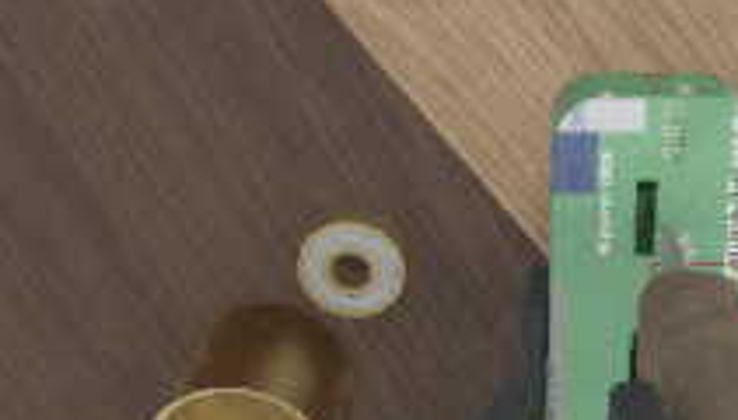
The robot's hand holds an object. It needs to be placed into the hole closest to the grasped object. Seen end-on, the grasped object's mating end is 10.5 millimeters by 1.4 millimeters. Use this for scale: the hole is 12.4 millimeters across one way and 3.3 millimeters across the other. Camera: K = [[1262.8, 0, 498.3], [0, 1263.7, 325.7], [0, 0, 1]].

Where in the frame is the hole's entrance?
[645, 218]
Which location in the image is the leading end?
[662, 251]
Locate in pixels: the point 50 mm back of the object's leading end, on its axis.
[706, 390]
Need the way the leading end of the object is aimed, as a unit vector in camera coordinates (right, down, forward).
[0.03, -0.34, 0.94]
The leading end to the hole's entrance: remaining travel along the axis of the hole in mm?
Unclear from nearly end-on: roughly 24 to 46 mm. A look from the side would settle it.
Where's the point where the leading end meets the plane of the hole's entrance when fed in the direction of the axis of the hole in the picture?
[645, 205]
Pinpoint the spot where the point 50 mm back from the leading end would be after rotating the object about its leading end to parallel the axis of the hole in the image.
[706, 375]
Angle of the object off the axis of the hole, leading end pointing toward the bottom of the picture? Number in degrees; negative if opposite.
-2
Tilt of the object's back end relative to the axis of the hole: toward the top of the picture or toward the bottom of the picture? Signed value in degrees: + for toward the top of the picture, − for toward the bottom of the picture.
-2
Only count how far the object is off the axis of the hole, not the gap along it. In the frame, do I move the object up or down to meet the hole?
down
